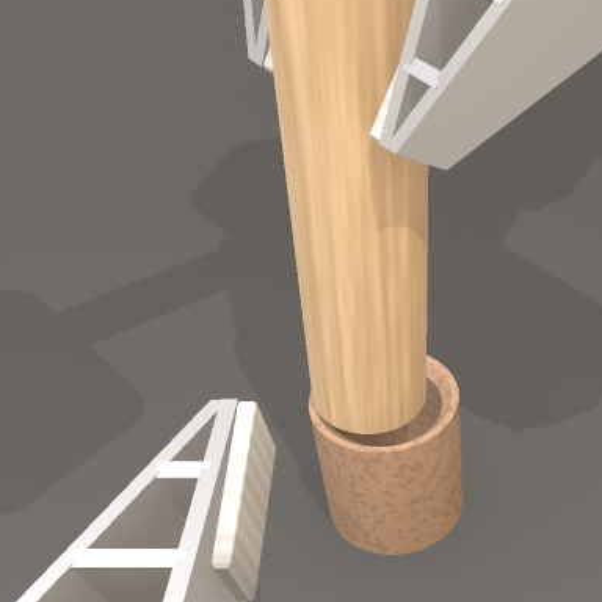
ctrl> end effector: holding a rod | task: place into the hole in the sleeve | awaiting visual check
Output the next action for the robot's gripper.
Swing the rod's back end 3° to the left, pivoting on its tip. Shift the rod 2.7 mm to the right and 1.0 mm toward the viewer. Then slide it straight in.
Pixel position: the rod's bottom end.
(369, 392)
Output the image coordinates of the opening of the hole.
(384, 397)
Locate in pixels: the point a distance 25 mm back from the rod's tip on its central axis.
(364, 293)
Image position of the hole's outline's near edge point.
(389, 438)
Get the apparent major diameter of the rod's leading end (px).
114
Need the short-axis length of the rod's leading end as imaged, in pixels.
80
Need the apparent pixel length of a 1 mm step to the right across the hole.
5.1
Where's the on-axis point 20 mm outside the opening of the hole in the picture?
(374, 318)
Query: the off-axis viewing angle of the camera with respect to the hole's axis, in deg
46
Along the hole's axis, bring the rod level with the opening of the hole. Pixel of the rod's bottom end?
(370, 395)
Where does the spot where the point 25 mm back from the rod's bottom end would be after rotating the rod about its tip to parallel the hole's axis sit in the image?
(355, 290)
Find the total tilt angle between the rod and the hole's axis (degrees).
4
